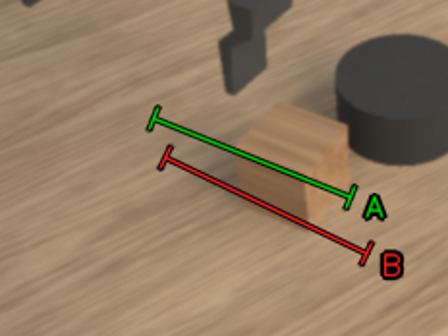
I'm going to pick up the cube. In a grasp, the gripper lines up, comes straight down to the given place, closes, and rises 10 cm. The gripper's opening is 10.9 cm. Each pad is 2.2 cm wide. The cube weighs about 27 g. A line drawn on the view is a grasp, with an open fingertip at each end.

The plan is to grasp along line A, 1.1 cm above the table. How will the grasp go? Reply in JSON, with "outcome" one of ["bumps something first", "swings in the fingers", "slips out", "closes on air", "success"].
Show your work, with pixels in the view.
Open fingertips: (153, 118) and (350, 197)
Way in: clear.
The fingers overlap it by 2.5 cm from their tips.
Width at the pads: 3.5 cm
Once gripped, the pads press on it head-on.
Weight: about 27 g
Center of mass: (293, 166), 0.2 cm horizontally from the middle of where it's gripped
The pads can hold that.
Answer: {"outcome": "success"}
